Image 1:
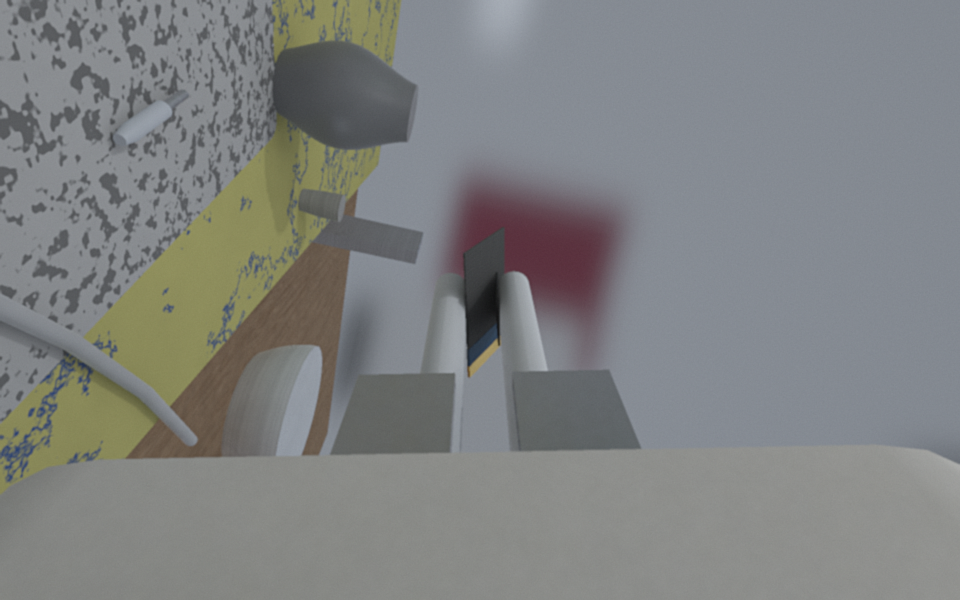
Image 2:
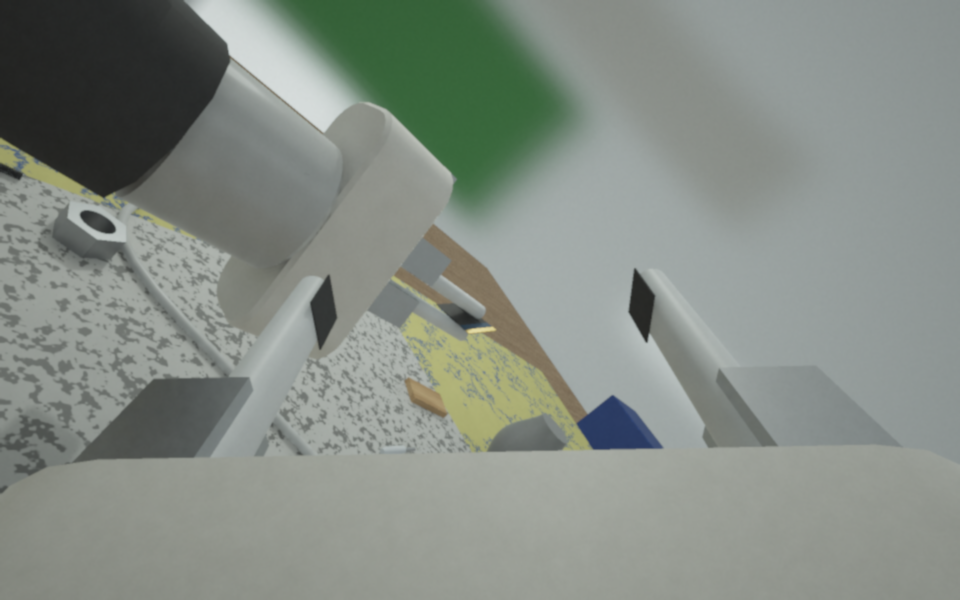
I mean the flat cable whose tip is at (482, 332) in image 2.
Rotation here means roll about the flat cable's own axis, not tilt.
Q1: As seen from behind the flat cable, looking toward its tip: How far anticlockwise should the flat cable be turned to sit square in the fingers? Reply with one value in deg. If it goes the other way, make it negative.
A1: 30
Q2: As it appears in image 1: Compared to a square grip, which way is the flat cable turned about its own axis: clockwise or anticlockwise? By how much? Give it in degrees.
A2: clockwise, 30 deg
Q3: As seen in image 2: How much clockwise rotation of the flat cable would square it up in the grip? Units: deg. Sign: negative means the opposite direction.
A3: 30
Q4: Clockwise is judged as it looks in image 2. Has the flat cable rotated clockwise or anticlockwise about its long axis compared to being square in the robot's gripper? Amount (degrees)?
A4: anticlockwise, 30 deg
